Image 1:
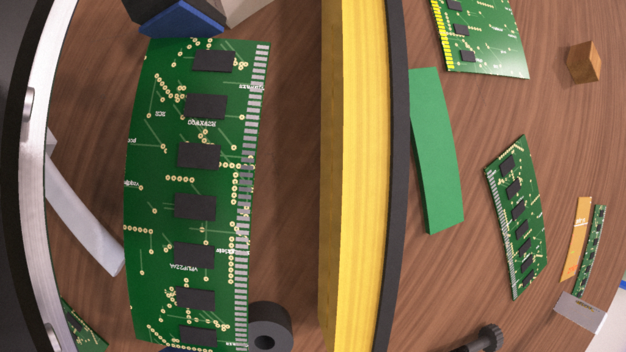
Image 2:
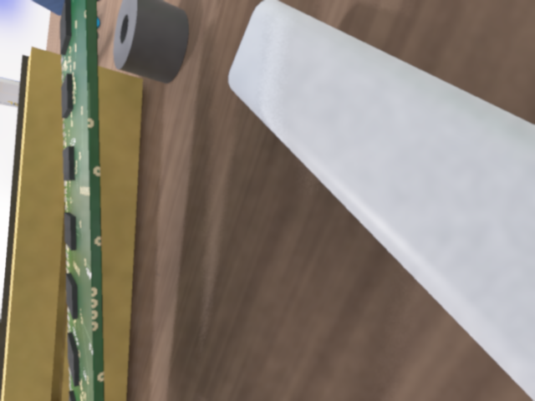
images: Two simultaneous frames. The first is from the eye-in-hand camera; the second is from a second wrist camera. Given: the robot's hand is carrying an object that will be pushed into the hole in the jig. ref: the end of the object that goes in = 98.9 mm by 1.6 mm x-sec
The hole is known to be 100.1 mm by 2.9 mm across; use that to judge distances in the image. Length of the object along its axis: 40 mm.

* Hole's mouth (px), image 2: (66, 242)
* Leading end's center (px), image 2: (69, 224)
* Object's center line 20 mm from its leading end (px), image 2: (79, 234)
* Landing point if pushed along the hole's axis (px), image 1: (333, 208)

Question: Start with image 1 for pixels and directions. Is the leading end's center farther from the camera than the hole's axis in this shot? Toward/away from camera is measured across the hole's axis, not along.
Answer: No

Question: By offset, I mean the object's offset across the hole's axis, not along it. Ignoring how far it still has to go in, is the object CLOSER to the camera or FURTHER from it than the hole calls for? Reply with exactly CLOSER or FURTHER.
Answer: CLOSER
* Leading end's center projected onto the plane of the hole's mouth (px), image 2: (56, 223)

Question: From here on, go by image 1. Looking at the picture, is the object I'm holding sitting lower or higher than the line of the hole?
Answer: lower

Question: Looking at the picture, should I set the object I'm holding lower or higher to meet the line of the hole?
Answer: higher
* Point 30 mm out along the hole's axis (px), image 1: (227, 187)
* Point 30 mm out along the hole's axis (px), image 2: (86, 248)

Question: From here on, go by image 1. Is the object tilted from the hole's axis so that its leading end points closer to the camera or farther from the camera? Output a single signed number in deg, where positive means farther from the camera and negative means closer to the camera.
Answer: 3

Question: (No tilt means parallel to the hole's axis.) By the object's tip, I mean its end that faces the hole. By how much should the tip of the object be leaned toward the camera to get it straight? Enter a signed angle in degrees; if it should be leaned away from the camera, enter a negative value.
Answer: 3°
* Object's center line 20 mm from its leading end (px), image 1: (182, 202)

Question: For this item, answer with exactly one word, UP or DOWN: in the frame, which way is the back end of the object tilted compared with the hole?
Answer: UP

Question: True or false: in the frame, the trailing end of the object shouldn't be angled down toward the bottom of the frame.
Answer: False
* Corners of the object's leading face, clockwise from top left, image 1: (269, 49), (248, 350), (248, 347), (269, 51)
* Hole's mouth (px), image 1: (331, 187)

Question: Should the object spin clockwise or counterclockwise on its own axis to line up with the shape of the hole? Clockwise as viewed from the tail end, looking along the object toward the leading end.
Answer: Clockwise

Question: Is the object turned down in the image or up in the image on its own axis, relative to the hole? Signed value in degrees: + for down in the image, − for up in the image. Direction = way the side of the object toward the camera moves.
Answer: -5
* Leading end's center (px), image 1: (251, 209)
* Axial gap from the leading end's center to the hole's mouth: 22.9 mm
